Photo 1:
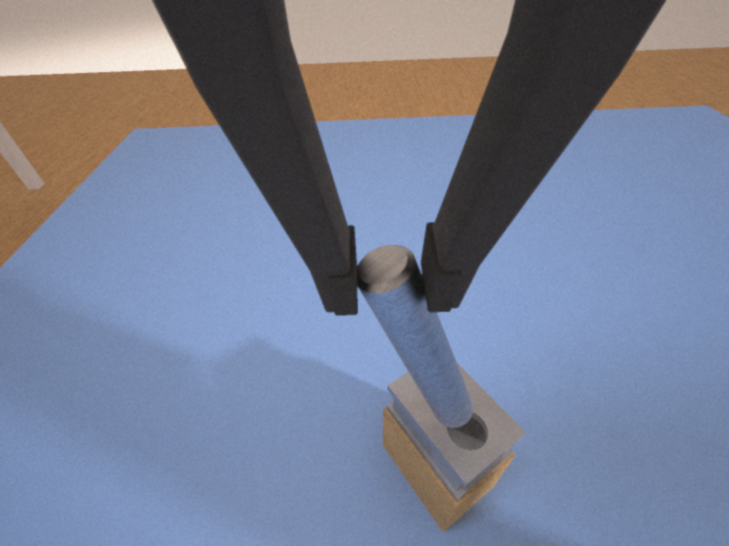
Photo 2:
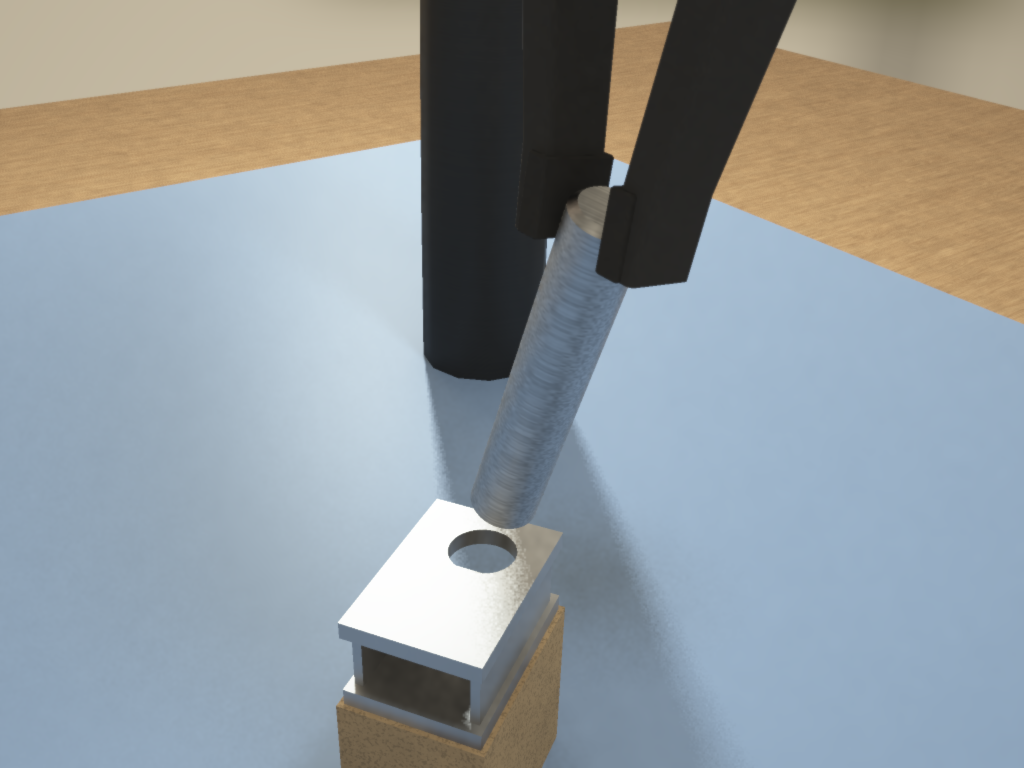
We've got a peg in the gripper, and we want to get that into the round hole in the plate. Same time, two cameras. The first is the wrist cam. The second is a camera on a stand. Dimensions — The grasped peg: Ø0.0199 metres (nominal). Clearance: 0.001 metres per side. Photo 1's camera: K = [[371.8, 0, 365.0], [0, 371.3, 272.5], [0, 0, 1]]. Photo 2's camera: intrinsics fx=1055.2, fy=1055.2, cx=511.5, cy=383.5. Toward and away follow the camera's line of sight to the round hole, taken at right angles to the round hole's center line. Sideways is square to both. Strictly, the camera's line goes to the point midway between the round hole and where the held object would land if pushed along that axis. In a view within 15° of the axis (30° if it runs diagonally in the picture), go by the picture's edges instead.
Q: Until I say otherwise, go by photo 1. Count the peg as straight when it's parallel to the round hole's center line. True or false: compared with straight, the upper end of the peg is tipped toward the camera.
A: True
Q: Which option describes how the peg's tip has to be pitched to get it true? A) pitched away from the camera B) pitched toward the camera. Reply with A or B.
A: B
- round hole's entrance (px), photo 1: (467, 429)
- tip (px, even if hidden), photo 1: (453, 409)
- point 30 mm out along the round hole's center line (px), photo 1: (477, 403)
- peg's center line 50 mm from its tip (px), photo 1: (429, 359)
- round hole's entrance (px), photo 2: (482, 551)
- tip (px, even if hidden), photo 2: (502, 505)
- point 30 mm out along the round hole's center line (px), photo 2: (483, 471)
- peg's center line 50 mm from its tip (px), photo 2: (545, 389)
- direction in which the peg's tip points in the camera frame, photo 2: [-0.23, 0.68, 0.69]
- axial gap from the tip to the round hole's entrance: 24.3 mm
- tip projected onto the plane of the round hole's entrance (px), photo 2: (500, 570)
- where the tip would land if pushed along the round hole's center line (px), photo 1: (447, 429)
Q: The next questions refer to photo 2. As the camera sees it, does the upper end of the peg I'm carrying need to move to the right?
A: No
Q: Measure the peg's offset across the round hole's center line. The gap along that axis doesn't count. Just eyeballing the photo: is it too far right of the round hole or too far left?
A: It's too far right.
